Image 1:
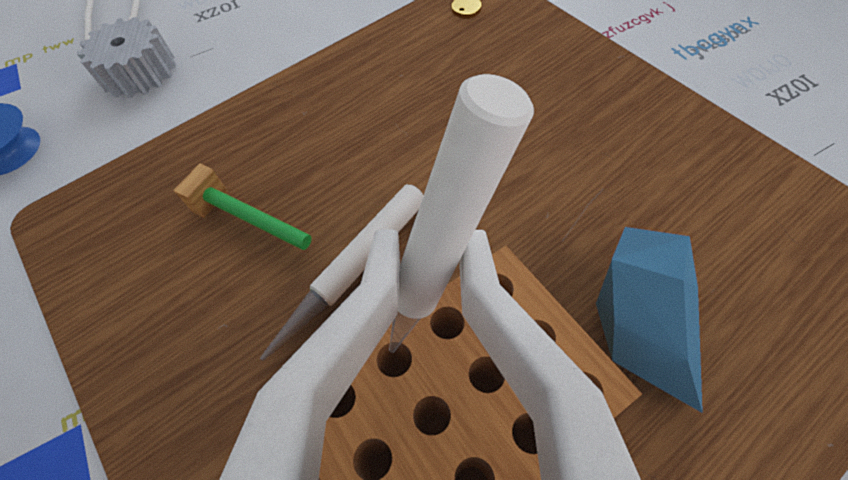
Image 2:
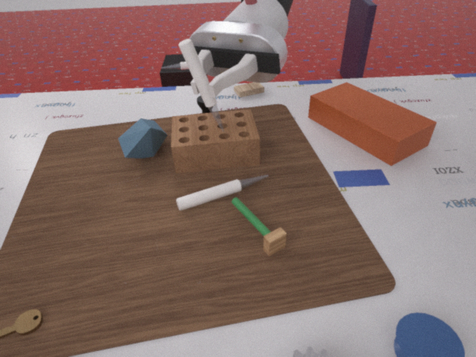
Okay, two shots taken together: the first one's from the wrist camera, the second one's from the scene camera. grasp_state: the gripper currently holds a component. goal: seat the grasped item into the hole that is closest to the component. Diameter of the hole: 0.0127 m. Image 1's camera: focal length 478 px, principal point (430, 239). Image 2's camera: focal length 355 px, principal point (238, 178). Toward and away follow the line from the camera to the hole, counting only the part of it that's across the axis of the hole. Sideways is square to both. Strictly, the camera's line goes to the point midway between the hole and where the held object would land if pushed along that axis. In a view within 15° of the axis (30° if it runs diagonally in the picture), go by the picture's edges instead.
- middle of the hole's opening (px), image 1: (394, 359)
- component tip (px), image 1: (391, 349)
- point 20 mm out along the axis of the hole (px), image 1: (387, 341)
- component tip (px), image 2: (223, 131)
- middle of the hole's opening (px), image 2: (224, 136)
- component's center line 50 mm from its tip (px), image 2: (206, 92)
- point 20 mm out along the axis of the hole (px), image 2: (223, 121)
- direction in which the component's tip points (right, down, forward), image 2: [0.33, 0.75, 0.58]
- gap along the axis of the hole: 7.2 mm
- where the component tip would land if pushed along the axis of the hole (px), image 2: (223, 136)
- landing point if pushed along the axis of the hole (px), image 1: (394, 356)
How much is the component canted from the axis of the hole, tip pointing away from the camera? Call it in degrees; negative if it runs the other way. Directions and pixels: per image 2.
-3
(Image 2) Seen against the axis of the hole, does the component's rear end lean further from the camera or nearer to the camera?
further
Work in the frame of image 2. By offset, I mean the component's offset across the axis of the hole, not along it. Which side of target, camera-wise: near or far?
Near.
